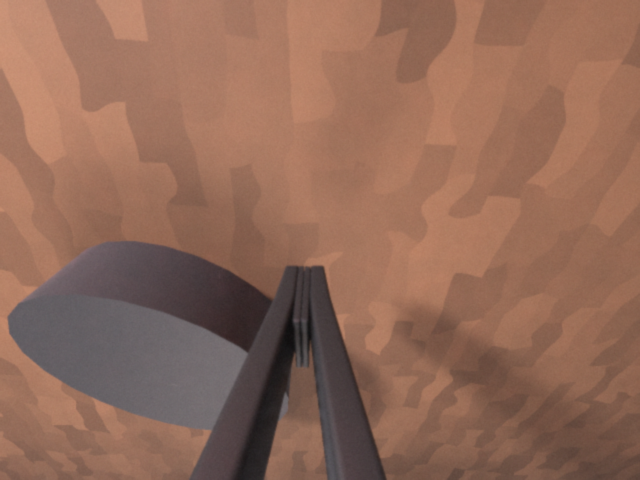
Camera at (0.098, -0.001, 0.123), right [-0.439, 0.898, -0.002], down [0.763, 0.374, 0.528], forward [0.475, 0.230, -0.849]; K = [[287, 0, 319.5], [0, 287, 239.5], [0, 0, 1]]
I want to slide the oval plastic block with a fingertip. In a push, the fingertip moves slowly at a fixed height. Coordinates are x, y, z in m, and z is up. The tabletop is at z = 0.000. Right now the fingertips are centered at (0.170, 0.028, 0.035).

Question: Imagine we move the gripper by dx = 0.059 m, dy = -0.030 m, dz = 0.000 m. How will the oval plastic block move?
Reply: It slides along with almost no turn.
